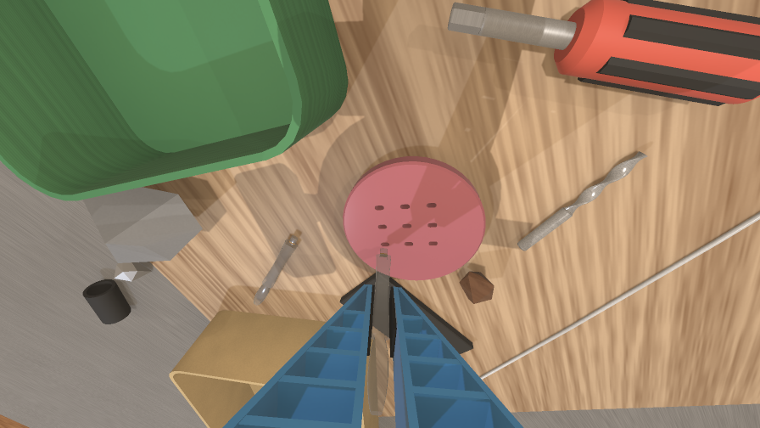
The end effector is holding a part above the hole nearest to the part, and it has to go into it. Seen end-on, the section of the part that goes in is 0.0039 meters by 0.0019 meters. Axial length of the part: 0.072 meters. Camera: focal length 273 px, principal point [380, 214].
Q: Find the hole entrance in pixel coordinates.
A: [385, 244]
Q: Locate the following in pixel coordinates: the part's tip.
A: [383, 249]
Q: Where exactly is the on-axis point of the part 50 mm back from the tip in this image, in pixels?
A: [379, 342]
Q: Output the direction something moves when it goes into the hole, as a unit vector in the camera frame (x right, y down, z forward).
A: [0.14, -0.52, 0.84]
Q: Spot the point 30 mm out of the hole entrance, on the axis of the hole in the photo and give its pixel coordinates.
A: [376, 287]
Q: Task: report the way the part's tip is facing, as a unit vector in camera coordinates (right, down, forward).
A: [0.04, -0.58, 0.82]
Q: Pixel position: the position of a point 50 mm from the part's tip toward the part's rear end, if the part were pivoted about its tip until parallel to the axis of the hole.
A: [365, 336]
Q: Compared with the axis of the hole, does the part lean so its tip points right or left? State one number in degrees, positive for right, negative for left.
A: -6
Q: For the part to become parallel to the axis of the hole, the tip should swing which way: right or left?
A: Right
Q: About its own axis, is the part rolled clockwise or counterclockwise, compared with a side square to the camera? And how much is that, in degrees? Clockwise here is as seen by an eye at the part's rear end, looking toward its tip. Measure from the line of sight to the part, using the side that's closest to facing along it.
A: Unclear from this view: probably between 18° clockwise and 21° counterclockwise. A closer look or another angle would help.
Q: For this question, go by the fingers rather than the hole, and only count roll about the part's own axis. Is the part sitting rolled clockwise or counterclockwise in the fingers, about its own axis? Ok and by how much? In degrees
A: Unclear from this view: probably between 12° clockwise and 28° counterclockwise. A closer look or another angle would help.
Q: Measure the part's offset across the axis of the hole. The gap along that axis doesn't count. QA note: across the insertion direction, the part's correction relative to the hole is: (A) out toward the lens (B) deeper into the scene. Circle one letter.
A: A
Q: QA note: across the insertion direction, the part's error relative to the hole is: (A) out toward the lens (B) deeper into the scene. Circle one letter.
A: B
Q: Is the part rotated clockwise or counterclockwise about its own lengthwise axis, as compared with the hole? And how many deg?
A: Can't tell exactly from this view: somewhere between 17° clockwise and 22° counterclockwise. A closer look or another angle would help.
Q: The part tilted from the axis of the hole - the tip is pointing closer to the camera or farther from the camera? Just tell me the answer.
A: Closer
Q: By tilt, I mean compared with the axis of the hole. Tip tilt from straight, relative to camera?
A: 3° toward the camera.
